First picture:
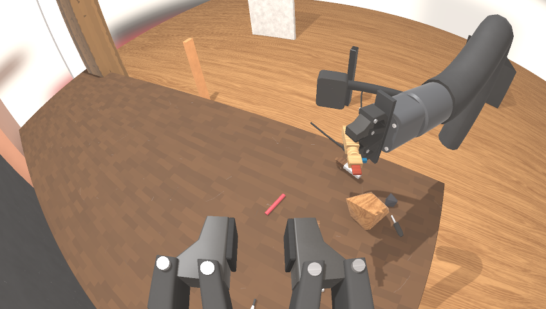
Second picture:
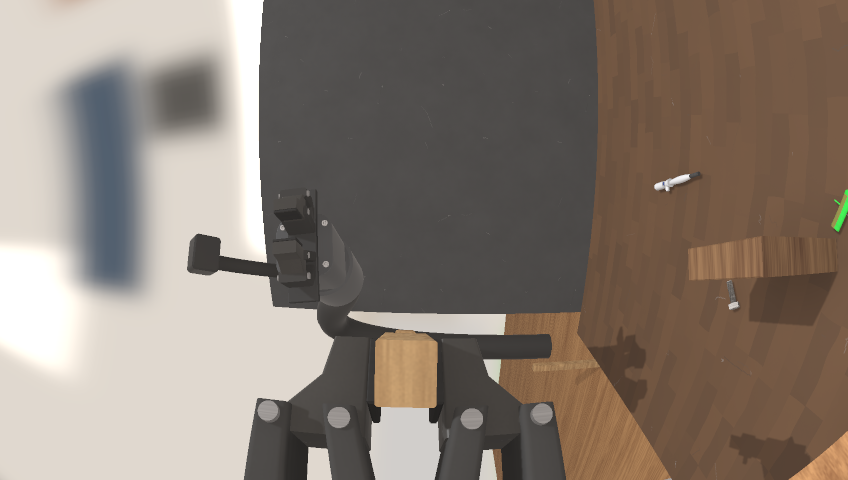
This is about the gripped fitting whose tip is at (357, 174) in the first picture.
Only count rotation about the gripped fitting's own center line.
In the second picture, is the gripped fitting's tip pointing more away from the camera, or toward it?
Away
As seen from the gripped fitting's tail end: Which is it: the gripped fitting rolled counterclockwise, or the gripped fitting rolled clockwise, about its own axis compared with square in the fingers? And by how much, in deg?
Clockwise, 1°
